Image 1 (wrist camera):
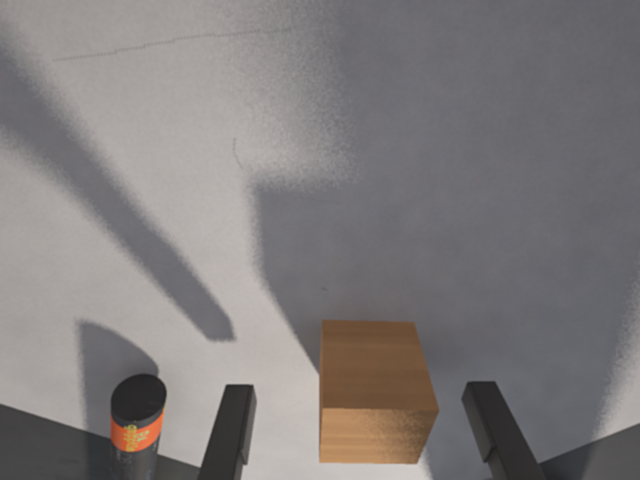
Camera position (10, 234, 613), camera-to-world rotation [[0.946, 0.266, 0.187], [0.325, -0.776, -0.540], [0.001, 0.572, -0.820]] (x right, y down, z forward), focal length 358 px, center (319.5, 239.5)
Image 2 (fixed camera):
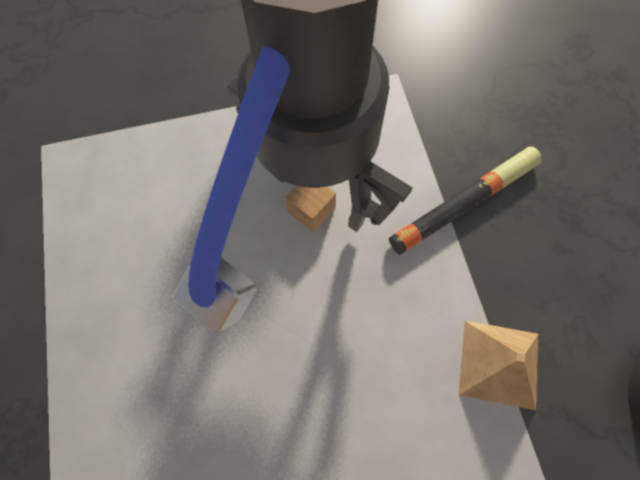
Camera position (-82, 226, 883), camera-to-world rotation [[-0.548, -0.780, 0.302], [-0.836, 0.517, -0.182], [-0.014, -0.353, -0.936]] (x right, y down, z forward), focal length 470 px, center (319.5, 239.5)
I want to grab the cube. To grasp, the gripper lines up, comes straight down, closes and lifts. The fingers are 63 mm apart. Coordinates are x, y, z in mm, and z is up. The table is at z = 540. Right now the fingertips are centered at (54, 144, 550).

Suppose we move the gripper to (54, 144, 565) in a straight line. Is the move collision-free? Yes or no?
Yes
